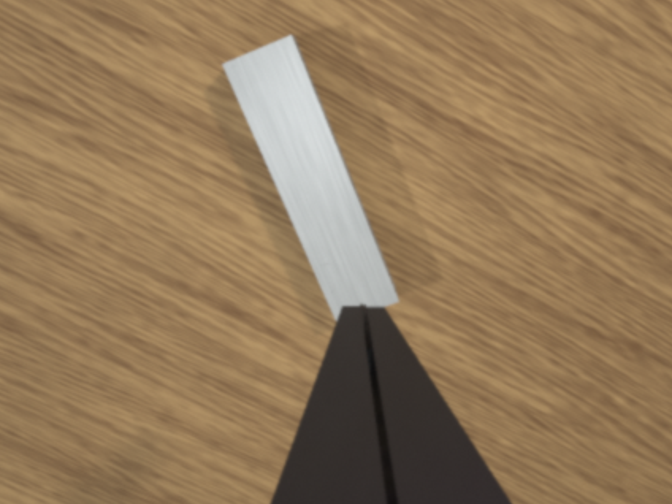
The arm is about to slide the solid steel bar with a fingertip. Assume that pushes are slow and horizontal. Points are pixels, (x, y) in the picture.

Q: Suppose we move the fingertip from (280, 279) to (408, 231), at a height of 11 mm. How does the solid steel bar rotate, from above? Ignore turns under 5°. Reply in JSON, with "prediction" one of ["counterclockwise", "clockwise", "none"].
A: {"prediction": "counterclockwise"}
